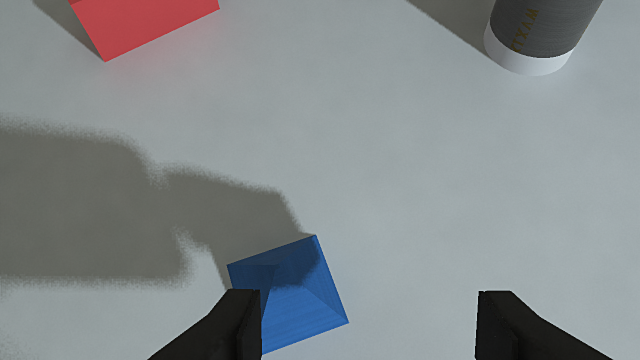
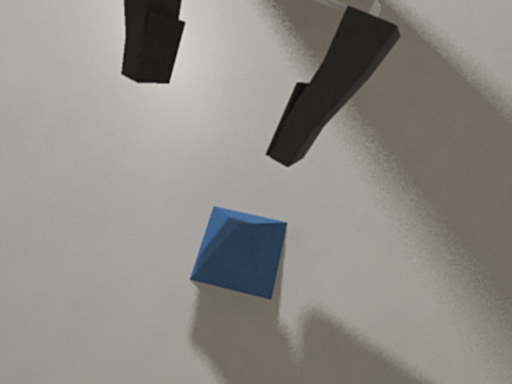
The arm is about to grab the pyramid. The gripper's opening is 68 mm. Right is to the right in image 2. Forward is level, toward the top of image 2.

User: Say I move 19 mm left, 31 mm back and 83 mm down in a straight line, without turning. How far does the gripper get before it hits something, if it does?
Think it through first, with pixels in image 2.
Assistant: Path of the gripper's tip: [211, 115] to [191, 241]
Height above the table: 66 mm to -17 mm
After 42 mm, a finger hits the pyramid at [245, 223].
Answer: About 42 mm
